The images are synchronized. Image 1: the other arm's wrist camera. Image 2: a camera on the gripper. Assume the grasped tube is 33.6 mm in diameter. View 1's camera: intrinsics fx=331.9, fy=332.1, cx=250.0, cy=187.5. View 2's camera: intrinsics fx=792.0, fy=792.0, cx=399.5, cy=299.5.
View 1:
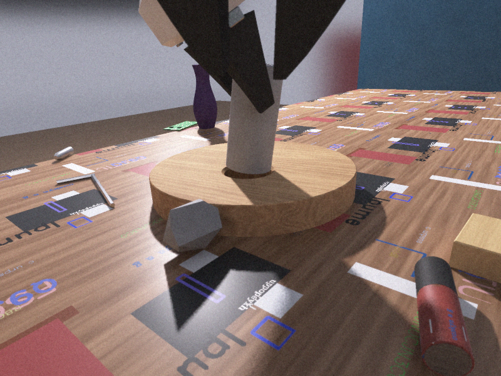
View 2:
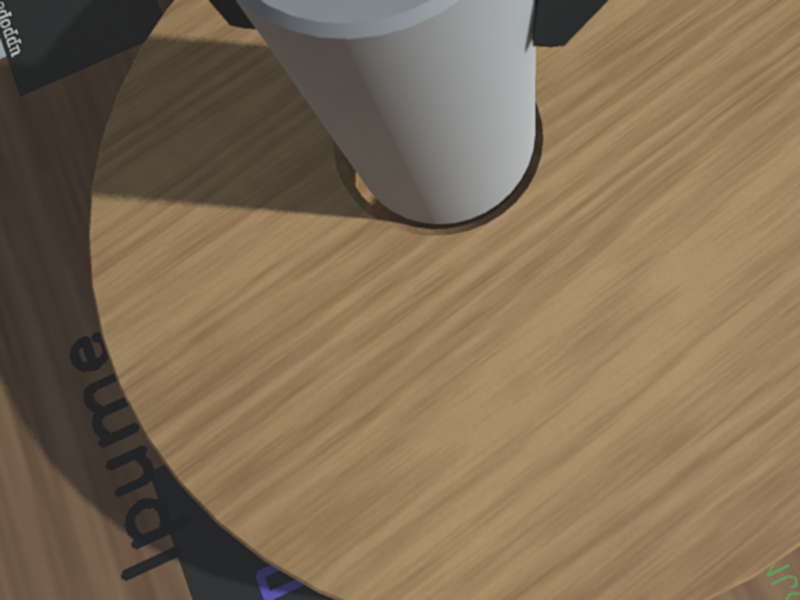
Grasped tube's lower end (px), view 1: (248, 166)
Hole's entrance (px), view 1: (248, 169)
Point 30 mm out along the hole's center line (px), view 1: (246, 129)
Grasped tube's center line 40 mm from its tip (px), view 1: (254, 111)
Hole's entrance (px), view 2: (437, 137)
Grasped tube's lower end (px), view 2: (442, 135)
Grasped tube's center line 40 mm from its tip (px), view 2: (408, 29)
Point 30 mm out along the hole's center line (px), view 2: (429, 43)
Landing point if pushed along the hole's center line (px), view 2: (442, 141)
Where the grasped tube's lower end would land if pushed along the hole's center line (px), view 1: (248, 169)
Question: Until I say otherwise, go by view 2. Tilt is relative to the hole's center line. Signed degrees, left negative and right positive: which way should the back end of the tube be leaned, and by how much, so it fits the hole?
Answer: +5°
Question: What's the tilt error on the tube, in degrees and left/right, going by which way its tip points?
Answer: 5° right
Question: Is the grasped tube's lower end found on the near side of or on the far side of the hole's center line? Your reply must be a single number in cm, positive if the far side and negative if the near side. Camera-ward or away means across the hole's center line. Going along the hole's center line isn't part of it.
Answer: -0.10
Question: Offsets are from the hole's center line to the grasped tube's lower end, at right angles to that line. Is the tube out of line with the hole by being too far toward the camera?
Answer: Yes
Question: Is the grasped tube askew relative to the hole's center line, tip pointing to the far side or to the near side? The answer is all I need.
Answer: Far side
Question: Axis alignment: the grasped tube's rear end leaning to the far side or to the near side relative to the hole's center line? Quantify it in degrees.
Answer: Near side, 7°
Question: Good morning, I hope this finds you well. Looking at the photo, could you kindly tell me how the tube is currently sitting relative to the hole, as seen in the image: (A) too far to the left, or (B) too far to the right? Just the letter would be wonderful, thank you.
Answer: B
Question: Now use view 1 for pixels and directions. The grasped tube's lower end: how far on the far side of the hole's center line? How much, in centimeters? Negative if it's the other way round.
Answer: 0.13
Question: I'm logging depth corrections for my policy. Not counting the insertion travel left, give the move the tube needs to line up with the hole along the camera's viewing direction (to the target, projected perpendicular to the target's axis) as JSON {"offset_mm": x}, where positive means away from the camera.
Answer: {"offset_mm": -1.3}
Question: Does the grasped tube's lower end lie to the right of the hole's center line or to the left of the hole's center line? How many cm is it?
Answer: Right, 0.04 cm
